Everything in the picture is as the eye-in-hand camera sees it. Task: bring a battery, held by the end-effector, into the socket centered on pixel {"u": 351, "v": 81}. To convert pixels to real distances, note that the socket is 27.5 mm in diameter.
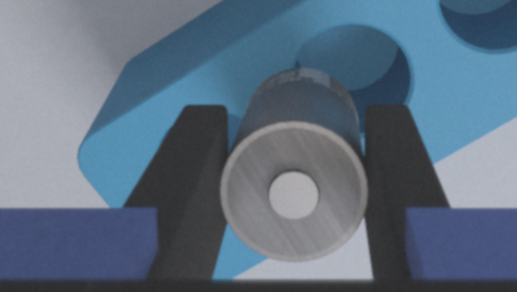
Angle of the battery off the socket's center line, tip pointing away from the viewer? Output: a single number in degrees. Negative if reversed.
9
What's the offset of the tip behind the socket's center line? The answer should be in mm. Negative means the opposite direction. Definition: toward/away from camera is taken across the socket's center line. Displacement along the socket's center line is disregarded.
7.8
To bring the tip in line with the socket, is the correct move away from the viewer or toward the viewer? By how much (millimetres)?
toward, 7.8 mm
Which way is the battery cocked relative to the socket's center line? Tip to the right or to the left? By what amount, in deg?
right, 1°
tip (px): (301, 122)
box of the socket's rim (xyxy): [292, 25, 410, 135]
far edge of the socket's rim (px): (354, 135)
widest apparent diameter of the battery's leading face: 113 px
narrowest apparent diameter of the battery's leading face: 108 px
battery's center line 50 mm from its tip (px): (293, 193)
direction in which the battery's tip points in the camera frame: [0.01, -0.20, 0.98]
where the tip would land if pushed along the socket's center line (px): (301, 116)
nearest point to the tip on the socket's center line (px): (352, 87)
